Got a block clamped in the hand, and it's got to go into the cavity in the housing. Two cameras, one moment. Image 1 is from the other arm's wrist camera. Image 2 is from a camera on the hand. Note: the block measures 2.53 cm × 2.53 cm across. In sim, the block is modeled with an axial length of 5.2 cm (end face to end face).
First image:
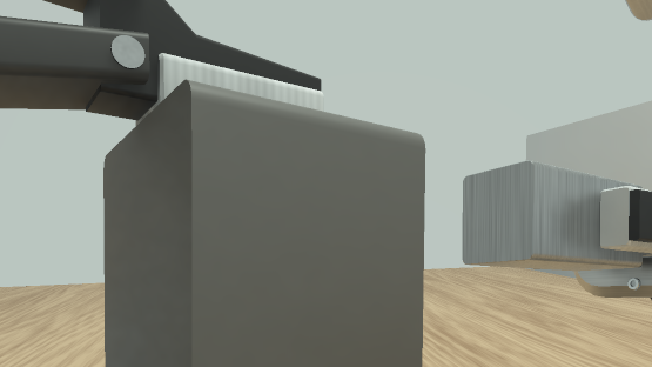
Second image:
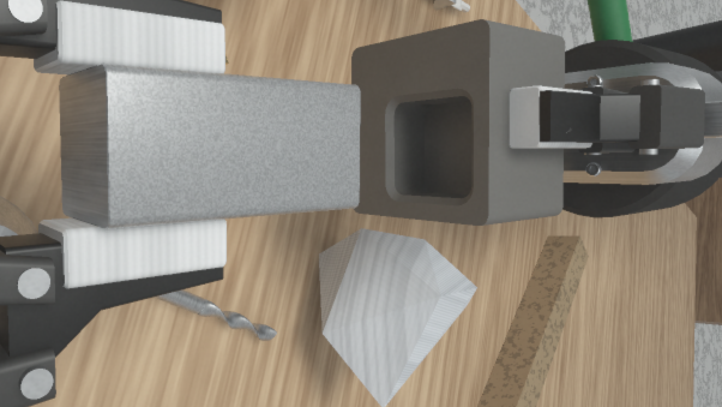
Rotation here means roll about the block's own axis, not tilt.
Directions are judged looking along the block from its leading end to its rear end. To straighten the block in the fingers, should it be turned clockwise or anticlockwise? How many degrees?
0 deg
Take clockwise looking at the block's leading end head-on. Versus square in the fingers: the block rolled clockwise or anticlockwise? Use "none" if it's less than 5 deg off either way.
none
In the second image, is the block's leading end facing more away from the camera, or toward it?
Away
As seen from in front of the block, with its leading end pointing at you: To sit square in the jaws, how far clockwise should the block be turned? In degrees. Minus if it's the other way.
0
